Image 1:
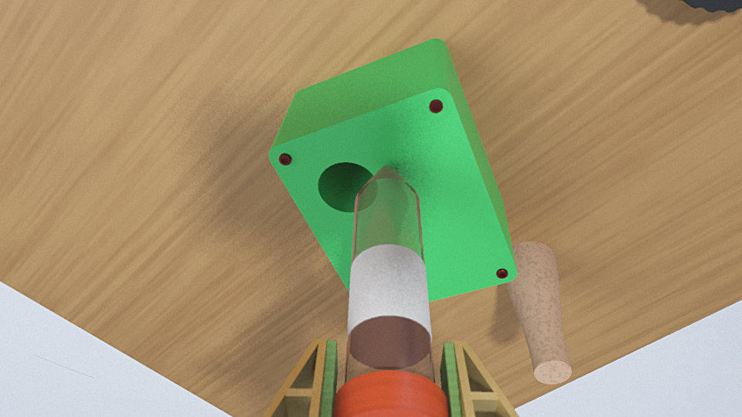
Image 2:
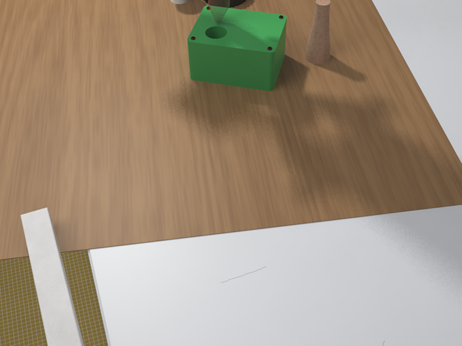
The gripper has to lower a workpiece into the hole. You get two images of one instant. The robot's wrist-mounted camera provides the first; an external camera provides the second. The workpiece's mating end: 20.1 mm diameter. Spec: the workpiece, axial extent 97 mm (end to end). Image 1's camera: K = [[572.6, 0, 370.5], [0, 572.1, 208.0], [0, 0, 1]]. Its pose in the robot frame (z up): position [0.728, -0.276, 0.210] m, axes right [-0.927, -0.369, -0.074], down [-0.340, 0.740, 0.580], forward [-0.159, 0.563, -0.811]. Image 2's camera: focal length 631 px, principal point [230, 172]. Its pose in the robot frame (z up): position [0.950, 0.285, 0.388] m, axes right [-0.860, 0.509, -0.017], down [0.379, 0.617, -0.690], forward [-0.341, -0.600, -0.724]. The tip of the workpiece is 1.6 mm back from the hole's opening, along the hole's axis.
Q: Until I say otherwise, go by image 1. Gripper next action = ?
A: Swing the workpiece's back end 3.7 degrees to the left and 2.1 degrees toward the viewer, pivoting on its tip. Move the workpiece 12 mm to the left and 10 mm away from the viewer. Then push it straight in.
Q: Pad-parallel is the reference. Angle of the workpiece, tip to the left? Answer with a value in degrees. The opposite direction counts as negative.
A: 0.0
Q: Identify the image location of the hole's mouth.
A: [347, 188]
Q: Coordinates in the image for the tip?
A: [386, 171]
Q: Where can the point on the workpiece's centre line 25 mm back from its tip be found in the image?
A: [387, 218]
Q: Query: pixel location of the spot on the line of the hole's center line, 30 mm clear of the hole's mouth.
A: [337, 242]
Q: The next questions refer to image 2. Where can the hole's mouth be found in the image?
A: [216, 32]
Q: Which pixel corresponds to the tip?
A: [218, 21]
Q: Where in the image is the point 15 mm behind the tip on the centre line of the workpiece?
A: [218, 8]
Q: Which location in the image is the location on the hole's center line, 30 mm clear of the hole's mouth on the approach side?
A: [215, 4]
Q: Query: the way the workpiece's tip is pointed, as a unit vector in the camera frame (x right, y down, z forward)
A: [-0.05, 0.70, 0.71]
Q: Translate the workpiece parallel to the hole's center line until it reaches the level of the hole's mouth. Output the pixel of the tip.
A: [218, 23]
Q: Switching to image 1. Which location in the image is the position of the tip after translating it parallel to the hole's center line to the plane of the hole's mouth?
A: [387, 169]
